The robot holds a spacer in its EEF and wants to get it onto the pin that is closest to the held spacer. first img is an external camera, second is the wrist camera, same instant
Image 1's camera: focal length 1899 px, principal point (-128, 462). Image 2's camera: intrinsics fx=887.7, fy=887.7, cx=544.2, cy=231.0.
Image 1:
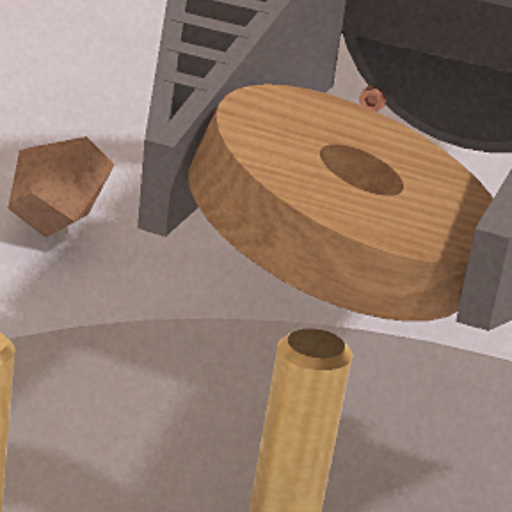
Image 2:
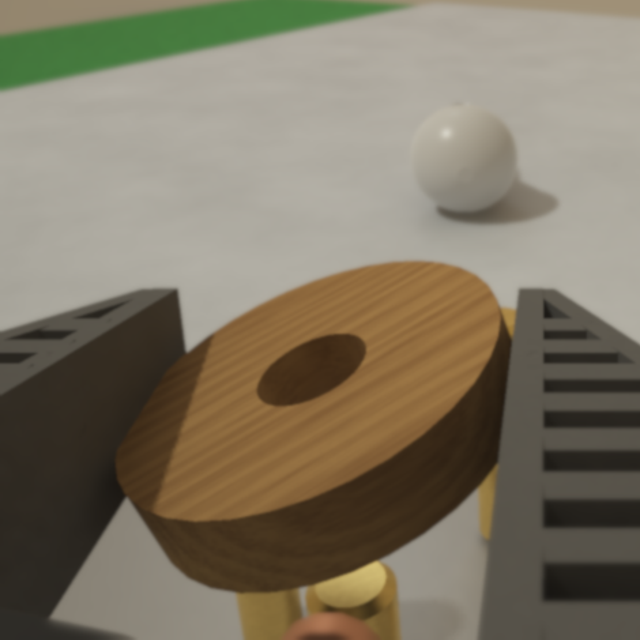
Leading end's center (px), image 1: (329, 228)
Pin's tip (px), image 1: (316, 343)
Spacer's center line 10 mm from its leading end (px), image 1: (358, 174)
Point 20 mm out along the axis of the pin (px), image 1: (336, 235)
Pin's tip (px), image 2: (350, 581)
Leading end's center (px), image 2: (345, 435)
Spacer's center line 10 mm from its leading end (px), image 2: (315, 374)
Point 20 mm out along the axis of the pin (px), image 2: (337, 456)
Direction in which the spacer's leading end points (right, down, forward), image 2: [0.27, 0.85, 0.45]
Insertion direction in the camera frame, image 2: [0.00, 0.93, 0.37]
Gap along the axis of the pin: 21.9 mm
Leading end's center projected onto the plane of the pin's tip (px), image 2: (358, 571)
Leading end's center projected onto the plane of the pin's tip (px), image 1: (307, 346)

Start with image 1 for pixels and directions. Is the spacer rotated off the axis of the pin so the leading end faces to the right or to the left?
Left

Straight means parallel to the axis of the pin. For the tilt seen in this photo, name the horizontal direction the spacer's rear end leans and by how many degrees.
Right, 17°

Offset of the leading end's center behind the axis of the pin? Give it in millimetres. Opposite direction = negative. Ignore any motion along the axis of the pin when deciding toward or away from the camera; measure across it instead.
-1.6

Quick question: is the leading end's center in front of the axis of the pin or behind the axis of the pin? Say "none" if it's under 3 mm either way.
none

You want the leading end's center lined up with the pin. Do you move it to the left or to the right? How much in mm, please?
1.2 mm right

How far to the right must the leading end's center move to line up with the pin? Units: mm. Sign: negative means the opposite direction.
1.2

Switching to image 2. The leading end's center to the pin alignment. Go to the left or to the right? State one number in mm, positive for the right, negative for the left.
-1.2
